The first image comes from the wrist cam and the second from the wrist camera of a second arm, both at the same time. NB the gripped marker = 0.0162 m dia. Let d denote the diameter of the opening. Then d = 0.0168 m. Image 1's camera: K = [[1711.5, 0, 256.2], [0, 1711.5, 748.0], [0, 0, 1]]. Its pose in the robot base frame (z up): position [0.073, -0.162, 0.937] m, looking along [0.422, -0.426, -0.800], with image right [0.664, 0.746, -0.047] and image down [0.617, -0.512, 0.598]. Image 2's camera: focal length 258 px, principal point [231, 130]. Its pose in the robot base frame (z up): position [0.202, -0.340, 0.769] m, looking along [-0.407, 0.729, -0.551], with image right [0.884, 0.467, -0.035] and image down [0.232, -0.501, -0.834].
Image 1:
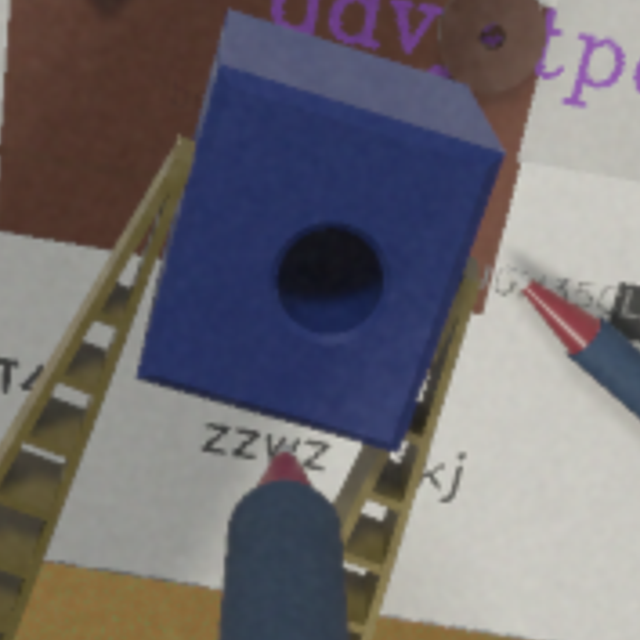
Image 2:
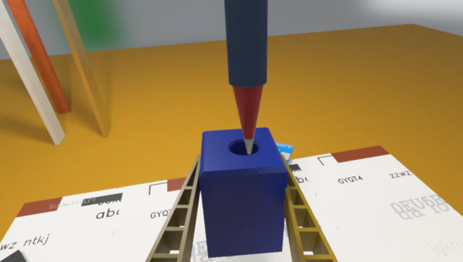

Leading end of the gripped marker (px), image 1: [285, 447]
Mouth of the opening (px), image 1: [330, 284]
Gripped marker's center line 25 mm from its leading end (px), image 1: [284, 506]
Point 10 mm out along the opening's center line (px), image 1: [332, 302]
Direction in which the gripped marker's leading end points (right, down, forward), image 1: [0.02, -0.50, 0.87]
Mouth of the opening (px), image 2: [244, 146]
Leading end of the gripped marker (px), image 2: [249, 153]
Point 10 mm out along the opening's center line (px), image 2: [244, 131]
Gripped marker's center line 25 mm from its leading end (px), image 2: [248, 105]
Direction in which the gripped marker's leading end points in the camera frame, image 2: [0.05, 0.90, 0.44]
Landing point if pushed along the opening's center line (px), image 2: [249, 170]
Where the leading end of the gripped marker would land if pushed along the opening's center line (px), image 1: [284, 425]

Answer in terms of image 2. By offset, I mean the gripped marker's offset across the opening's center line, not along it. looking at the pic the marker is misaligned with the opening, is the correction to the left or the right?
to the left

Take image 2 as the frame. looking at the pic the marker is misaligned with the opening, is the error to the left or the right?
to the right

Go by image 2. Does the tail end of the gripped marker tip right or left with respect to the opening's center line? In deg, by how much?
0.9 degrees left

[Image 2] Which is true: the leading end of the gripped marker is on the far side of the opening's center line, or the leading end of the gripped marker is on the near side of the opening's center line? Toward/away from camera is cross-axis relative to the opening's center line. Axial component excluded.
Near side

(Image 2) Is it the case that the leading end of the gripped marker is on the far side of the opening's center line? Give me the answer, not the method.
No

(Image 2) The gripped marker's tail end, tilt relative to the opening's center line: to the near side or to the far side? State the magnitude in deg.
0.5 degrees to the far side

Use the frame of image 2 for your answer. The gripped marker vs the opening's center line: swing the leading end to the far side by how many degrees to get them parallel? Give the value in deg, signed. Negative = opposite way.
0.5

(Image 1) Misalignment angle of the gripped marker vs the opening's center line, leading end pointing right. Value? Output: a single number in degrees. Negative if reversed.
0.5
